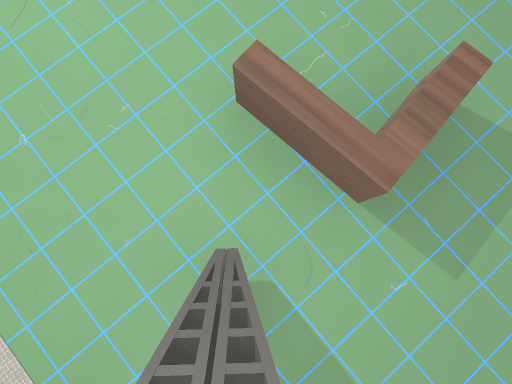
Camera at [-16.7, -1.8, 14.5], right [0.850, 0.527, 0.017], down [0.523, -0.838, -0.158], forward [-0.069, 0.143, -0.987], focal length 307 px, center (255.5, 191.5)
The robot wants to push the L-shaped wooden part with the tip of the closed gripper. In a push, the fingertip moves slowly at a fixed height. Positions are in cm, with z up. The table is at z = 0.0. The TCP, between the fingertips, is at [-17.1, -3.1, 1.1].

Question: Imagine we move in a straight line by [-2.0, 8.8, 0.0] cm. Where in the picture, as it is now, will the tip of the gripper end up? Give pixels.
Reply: [293, 76]

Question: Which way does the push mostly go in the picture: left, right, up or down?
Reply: up

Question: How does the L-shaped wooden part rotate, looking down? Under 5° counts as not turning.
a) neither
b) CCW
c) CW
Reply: c

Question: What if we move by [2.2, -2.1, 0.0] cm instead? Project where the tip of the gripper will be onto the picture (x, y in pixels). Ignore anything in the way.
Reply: [245, 334]

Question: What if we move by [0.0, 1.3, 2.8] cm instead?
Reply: [242, 232]
